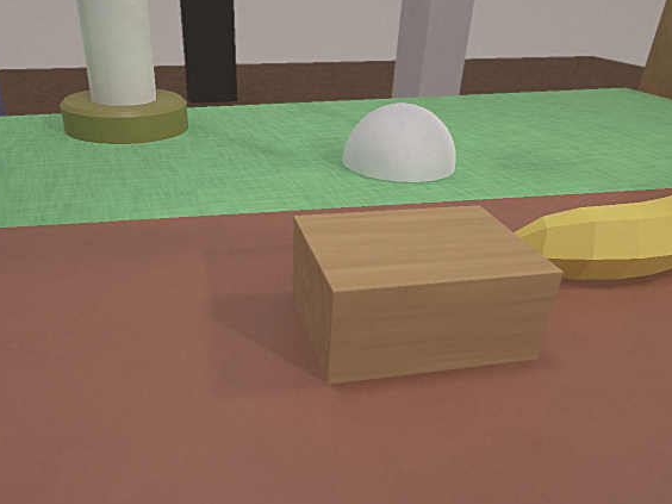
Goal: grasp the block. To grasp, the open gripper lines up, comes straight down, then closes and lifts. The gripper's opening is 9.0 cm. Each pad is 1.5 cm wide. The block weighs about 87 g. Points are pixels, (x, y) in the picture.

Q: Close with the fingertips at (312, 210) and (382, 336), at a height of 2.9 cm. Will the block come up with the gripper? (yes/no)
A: yes
